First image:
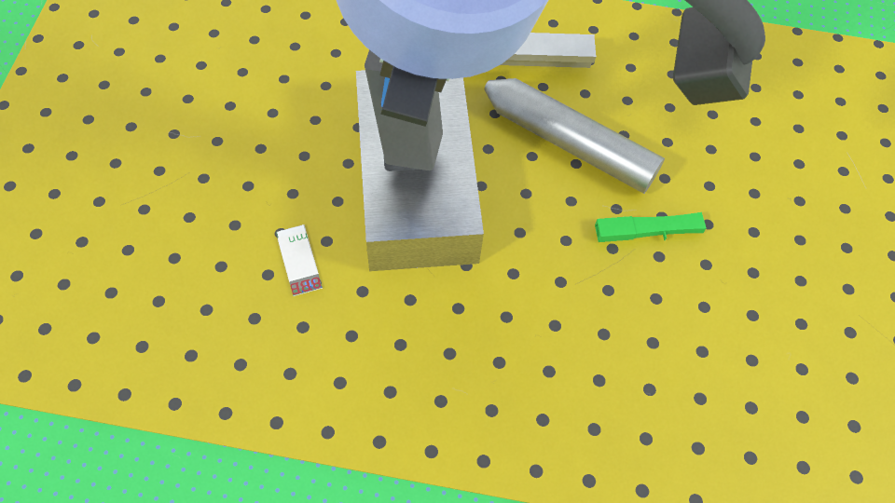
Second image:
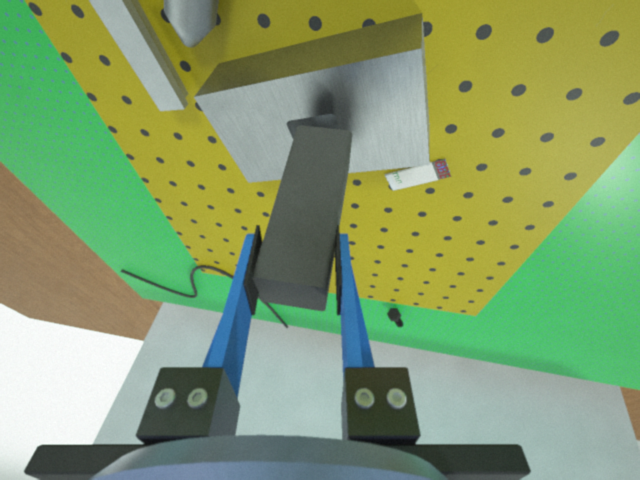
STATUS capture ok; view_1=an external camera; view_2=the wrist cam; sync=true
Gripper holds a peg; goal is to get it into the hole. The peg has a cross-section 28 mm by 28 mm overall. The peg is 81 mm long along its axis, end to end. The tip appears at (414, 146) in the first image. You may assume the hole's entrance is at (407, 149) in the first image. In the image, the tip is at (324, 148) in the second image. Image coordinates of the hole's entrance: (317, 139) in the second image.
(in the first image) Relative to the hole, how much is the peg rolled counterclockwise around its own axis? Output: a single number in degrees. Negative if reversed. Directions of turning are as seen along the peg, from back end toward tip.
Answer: -18

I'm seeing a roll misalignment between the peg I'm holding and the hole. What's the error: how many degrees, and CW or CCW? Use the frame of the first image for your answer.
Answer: 18° CW

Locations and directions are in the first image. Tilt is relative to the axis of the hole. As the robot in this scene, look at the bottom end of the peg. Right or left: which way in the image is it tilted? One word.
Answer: right

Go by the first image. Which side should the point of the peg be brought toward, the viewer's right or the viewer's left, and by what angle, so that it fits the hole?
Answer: The viewer's left, 5°

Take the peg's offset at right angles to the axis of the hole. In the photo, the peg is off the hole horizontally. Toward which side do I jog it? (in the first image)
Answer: The left side

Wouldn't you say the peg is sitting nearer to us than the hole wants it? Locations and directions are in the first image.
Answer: Yes

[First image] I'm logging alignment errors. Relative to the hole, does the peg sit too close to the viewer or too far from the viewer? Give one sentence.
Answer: It sits too close to the viewer.
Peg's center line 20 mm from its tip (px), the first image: (410, 125)
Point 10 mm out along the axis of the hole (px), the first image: (407, 139)
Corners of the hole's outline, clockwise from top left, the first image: (381, 130), (430, 127), (434, 168), (384, 171)
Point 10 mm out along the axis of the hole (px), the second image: (313, 150)
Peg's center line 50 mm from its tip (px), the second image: (306, 229)
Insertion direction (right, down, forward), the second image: [0.18, -0.80, 0.58]
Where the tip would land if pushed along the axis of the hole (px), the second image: (328, 132)
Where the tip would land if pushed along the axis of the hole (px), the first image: (414, 160)

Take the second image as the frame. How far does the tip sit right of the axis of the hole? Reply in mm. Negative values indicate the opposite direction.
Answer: 5.1

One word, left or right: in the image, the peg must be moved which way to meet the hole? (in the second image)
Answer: left
